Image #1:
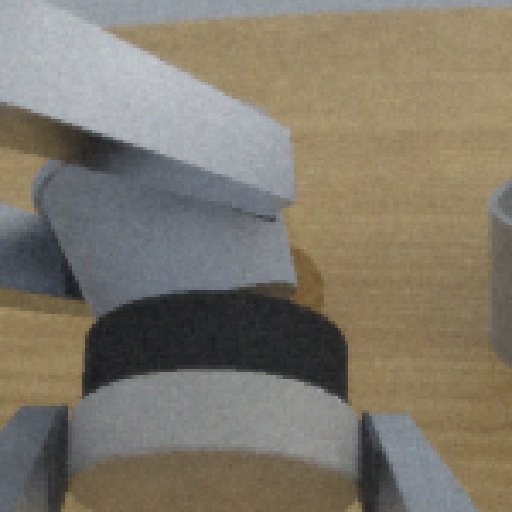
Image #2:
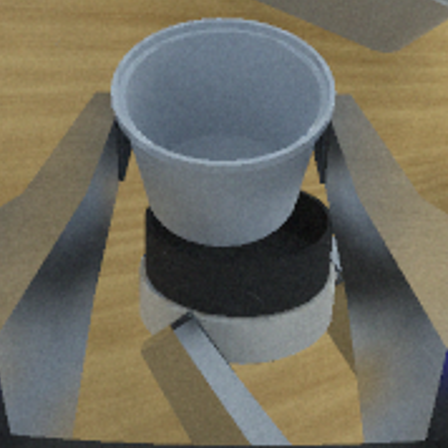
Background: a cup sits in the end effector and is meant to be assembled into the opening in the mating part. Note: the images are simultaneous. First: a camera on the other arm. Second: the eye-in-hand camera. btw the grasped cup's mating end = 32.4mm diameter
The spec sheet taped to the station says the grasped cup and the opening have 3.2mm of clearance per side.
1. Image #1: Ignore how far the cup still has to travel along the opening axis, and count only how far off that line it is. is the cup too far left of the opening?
yes
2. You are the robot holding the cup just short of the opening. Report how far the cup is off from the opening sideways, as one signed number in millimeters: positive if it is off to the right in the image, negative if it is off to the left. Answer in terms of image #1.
-2 mm
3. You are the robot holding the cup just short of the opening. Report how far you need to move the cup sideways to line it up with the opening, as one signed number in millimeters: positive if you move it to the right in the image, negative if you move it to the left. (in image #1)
+2 mm
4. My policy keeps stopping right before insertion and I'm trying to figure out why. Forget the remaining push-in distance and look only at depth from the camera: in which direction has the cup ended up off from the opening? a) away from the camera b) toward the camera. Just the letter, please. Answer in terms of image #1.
a
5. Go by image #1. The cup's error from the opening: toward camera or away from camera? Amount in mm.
Away from camera, 3 mm.
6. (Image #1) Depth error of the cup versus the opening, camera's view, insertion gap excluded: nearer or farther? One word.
farther
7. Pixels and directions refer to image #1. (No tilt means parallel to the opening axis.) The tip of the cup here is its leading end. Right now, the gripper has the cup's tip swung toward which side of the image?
Right
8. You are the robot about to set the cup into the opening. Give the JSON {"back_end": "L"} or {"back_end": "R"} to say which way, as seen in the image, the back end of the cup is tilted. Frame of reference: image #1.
{"back_end": "L"}
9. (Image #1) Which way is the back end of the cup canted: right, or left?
It's canted left.
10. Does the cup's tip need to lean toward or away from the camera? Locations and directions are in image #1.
It needs to lean toward the camera.
